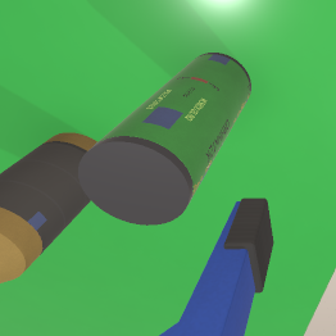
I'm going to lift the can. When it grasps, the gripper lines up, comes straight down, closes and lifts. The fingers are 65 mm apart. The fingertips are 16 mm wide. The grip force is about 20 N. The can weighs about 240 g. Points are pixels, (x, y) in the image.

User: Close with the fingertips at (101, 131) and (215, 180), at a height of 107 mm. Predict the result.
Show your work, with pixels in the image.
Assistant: Way in: clear.
The fingers overlap it by 27 mm from their tips.
Width at the pads: 52 mm
Once gripped, the pads press on it head-on.
Weight: about 240 g
Center of mass: (187, 121), 1 mm horizontally from the middle of where it's gripped
The pads can hold that.
Answer: It's held firmly, and lifts cleanly.
